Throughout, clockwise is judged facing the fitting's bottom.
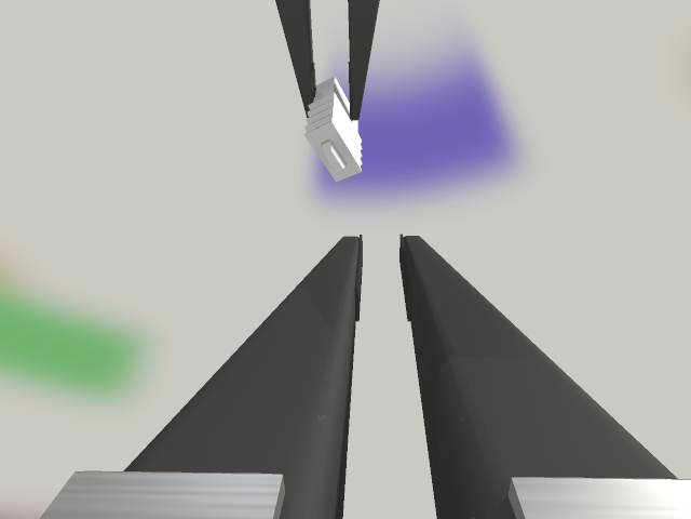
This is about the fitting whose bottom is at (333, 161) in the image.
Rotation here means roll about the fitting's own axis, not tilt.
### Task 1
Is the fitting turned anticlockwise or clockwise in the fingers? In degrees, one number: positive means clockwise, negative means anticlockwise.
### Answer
-25
